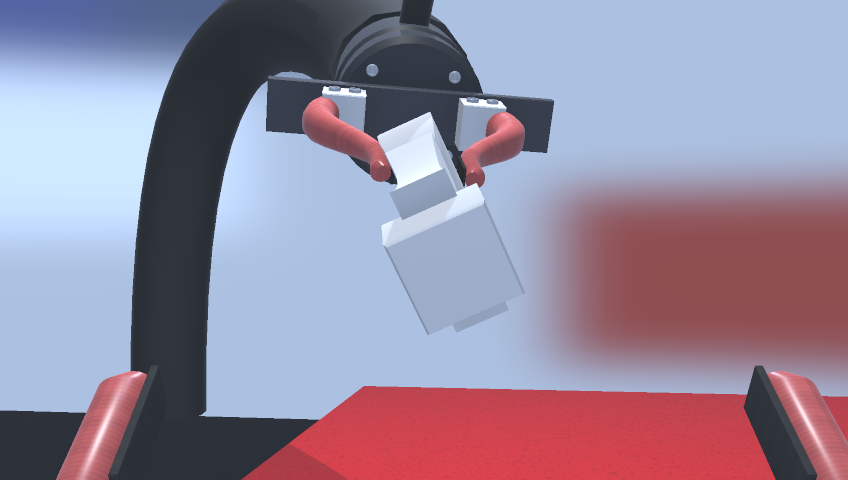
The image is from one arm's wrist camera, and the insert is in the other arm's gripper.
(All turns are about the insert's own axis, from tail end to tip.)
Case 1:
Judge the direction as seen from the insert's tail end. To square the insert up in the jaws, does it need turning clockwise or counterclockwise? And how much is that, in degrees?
Counterclockwise, 29 deg
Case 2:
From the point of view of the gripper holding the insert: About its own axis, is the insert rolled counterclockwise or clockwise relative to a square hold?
Clockwise
